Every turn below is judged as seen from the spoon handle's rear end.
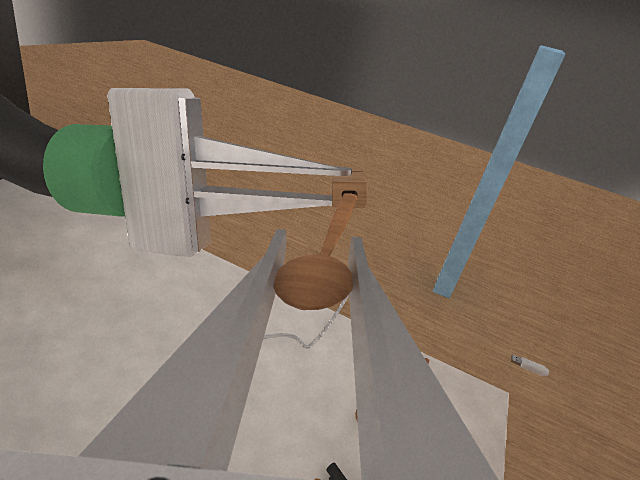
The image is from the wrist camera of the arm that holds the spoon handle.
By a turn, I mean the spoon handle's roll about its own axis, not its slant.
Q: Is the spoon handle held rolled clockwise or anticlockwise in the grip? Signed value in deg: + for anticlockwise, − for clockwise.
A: 0

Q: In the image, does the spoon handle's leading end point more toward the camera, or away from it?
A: Away
